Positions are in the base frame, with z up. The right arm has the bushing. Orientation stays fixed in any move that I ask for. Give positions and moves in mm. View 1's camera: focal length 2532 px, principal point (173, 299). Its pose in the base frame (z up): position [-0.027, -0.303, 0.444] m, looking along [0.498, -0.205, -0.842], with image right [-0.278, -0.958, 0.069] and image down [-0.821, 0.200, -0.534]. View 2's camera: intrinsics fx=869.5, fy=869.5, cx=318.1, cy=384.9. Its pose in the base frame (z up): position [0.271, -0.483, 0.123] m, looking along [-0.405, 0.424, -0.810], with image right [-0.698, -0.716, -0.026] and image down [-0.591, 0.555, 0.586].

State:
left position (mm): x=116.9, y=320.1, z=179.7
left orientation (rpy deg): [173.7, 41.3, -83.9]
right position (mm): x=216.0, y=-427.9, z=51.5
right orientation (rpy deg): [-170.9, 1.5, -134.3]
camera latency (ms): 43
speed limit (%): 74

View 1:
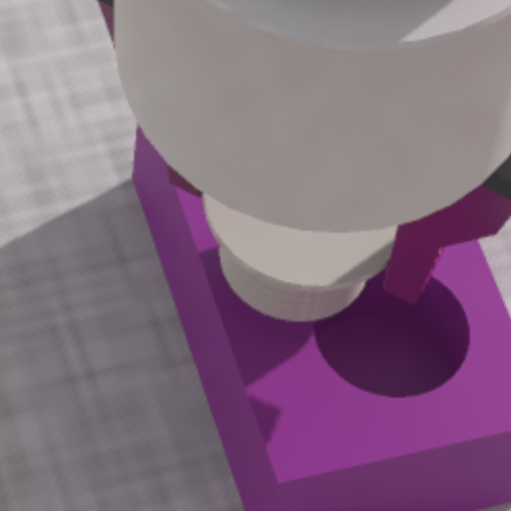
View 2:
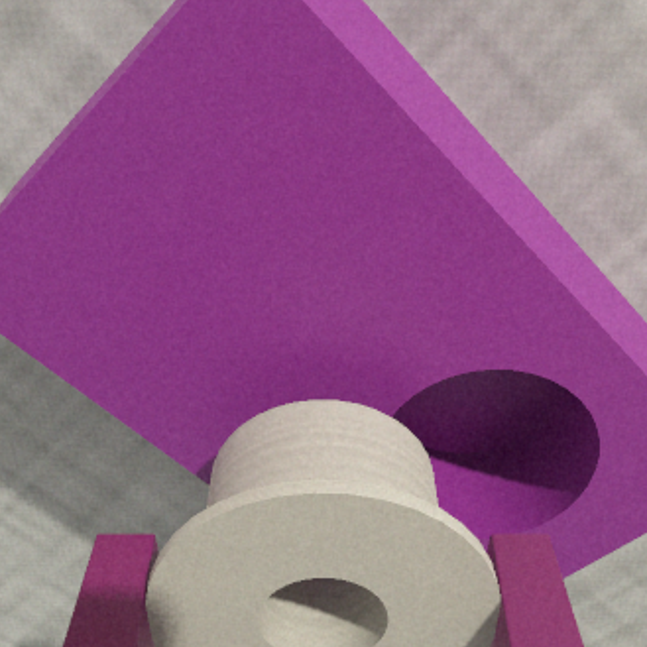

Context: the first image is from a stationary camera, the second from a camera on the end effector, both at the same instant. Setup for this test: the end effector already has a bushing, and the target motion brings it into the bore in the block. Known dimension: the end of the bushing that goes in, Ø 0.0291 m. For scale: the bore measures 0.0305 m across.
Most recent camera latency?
43 ms
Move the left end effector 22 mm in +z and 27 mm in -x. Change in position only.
x=-27.0, y=0.0, z=22.0
